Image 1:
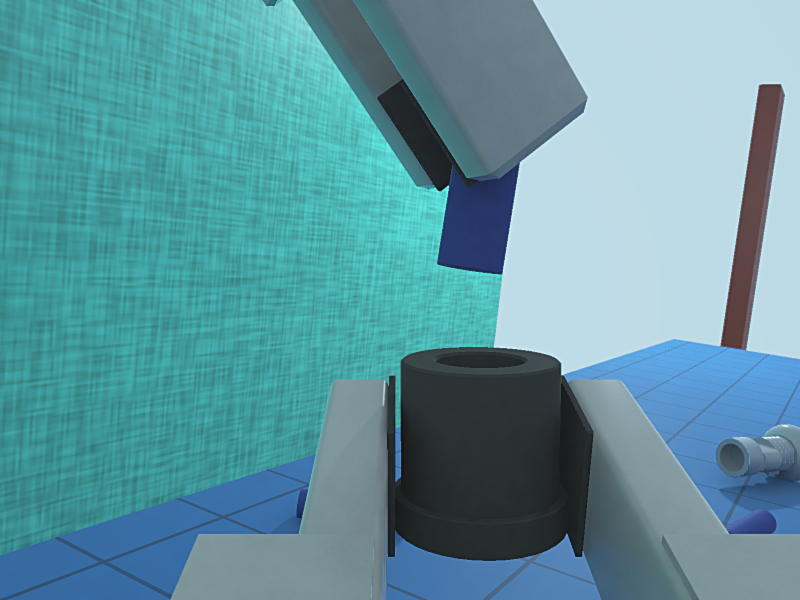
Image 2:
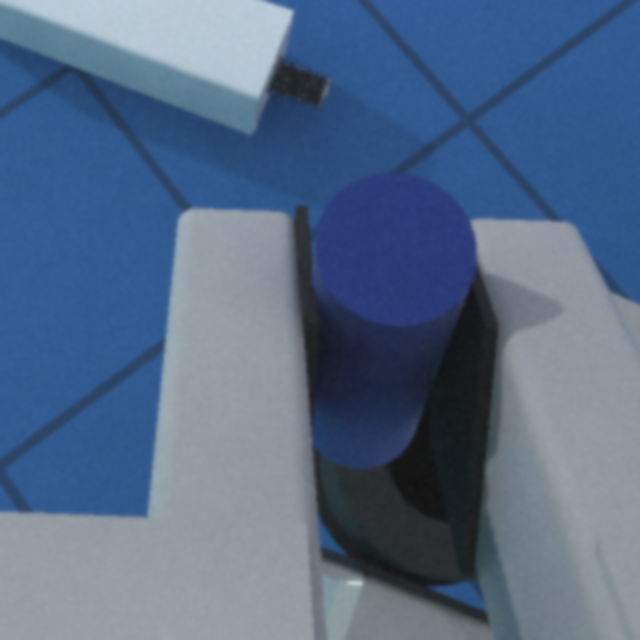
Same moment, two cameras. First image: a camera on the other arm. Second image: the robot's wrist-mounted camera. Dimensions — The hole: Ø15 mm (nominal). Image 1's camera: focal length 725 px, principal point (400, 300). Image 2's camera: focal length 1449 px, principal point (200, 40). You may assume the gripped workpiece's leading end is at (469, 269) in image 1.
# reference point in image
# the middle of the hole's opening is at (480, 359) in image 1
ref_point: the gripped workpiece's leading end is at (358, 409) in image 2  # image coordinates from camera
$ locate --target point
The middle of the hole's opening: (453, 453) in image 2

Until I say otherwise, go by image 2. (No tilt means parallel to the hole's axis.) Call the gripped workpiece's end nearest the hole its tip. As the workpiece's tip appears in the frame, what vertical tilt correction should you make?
Tip tilted up
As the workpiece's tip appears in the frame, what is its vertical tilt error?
Tip tilted down
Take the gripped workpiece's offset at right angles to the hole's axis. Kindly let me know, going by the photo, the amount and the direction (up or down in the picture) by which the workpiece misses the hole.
Up, 3.8 mm
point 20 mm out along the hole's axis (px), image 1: (481, 241)
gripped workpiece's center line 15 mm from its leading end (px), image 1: (482, 188)
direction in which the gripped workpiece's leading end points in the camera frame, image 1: [-0.16, 0.99, 0.00]
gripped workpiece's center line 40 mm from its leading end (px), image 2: (388, 279)
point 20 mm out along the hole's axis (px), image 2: (485, 444)
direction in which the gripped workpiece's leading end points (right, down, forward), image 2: [0.04, 0.48, 0.88]
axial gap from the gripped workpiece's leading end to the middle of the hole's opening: 14.7 mm
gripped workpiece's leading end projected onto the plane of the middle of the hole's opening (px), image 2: (346, 418)
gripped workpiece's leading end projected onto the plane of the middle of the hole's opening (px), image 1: (468, 347)
